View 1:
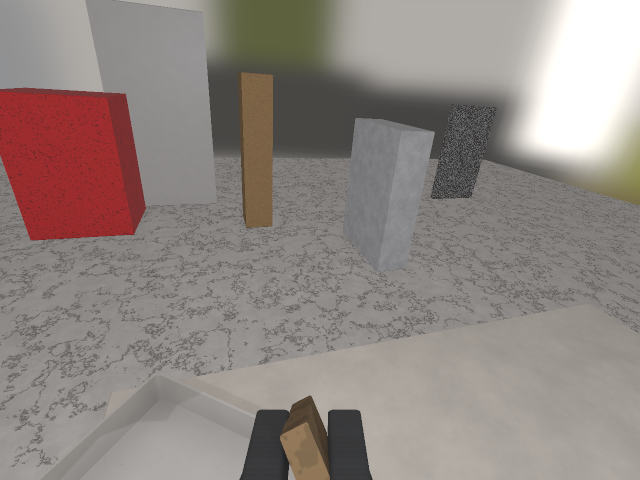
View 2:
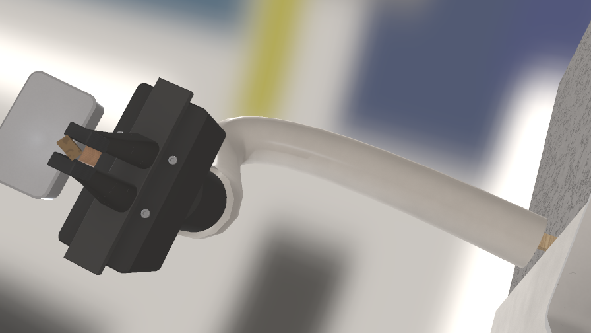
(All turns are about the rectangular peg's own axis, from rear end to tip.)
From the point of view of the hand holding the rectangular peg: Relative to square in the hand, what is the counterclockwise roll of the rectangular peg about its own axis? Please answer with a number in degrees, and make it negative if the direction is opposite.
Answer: 25
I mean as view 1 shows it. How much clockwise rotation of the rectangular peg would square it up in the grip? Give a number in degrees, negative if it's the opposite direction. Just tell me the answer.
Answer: 25
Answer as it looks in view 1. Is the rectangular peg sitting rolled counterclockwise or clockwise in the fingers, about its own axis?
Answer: counterclockwise
